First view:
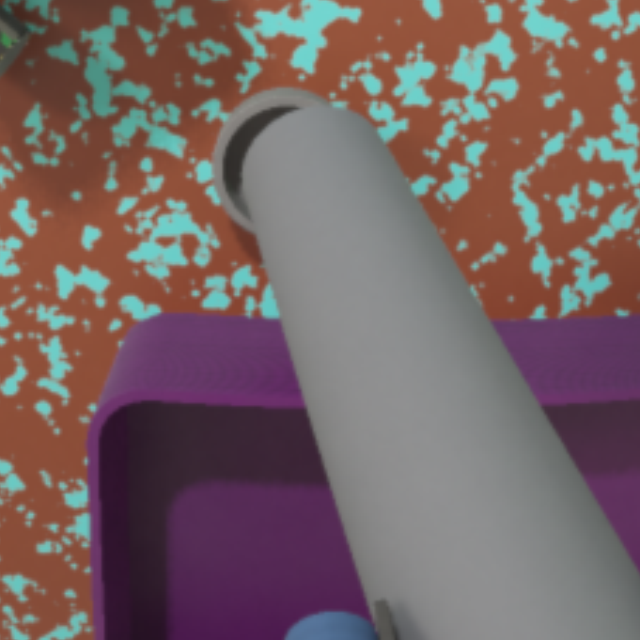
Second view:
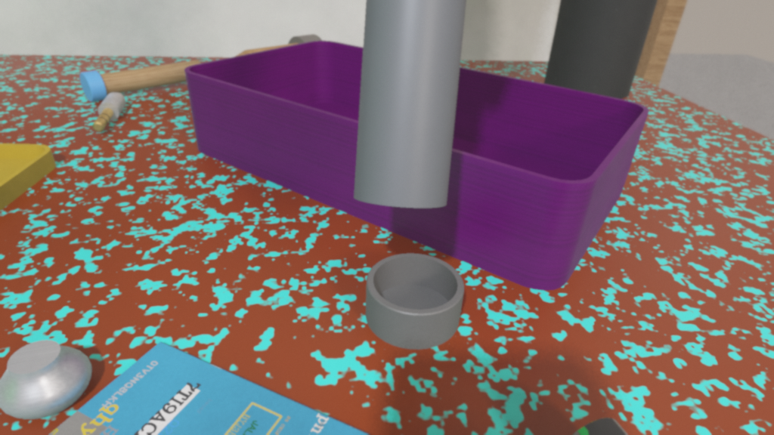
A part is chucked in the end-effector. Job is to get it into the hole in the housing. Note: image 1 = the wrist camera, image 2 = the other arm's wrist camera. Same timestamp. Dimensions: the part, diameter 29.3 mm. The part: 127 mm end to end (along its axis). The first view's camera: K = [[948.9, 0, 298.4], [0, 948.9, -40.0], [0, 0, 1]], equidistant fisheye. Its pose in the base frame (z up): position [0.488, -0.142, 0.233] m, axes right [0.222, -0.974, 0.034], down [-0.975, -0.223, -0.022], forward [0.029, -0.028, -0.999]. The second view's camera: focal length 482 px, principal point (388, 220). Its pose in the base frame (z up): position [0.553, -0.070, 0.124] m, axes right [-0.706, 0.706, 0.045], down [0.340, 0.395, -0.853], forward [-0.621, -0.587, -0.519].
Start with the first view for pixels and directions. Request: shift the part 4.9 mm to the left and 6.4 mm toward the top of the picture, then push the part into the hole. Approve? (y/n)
No. That move goes the wrong way. Swing the part's back end 9 degrees to the left and 19 degrees toward the top of the picture, pivoting on its tip. Shift the part 4.9 mm to the left and 6.4 mm toward the bottom of the picture. Then guide it straight in.
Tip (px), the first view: (315, 172)
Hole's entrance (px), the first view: (287, 169)
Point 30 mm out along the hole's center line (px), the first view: (290, 198)
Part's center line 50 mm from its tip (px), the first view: (385, 333)
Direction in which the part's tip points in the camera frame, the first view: [-0.20, -0.30, 0.93]
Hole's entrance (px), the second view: (415, 281)
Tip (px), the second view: (400, 200)
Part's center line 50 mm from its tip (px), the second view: (413, 34)
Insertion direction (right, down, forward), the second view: [-0.05, 0.85, 0.52]
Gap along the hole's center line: 34.3 mm
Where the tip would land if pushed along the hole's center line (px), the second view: (394, 285)
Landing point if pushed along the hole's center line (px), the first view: (308, 142)
